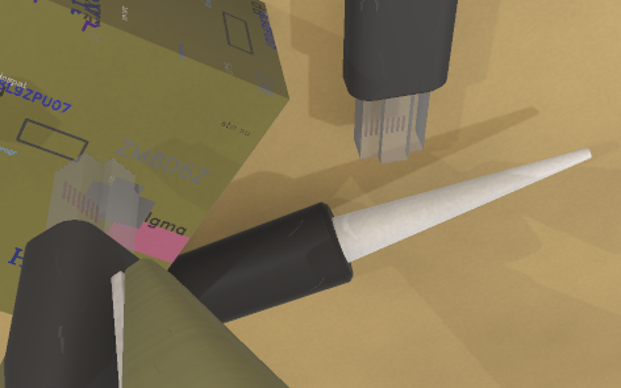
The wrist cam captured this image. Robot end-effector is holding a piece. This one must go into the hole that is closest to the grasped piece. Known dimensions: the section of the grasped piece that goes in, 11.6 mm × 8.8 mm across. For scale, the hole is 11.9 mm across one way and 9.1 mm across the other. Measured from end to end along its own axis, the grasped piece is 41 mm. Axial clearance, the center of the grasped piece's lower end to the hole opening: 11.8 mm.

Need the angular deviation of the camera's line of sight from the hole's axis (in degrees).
40°
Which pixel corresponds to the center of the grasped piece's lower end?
(97, 182)
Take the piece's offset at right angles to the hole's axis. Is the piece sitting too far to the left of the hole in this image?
Yes
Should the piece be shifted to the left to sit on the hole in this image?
No
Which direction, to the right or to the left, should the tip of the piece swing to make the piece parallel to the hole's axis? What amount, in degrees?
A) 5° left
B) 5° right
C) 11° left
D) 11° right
A
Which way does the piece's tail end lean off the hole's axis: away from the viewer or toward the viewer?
Away
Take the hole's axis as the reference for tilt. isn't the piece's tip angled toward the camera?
yes
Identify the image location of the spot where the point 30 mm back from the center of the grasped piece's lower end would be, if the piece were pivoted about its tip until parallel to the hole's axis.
(94, 328)
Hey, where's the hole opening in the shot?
(116, 205)
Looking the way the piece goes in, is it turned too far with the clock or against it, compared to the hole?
With it
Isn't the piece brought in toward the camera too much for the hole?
Yes
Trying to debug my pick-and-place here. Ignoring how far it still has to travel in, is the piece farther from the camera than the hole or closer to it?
Closer
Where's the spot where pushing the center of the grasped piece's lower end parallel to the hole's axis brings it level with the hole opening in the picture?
(98, 136)
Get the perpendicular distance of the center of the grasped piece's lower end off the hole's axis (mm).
14.7 mm
